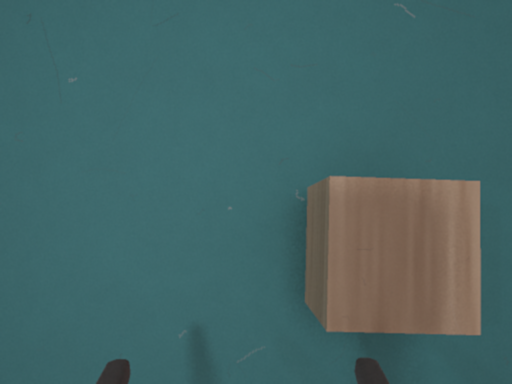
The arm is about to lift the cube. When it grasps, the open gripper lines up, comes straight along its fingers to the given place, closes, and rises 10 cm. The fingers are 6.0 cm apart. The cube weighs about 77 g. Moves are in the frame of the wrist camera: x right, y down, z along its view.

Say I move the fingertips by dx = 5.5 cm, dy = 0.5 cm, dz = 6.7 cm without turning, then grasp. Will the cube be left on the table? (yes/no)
yes

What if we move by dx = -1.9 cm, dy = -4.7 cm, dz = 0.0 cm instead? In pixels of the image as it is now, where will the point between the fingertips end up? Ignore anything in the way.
(173, 190)

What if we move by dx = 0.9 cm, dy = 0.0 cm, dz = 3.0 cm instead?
(272, 330)
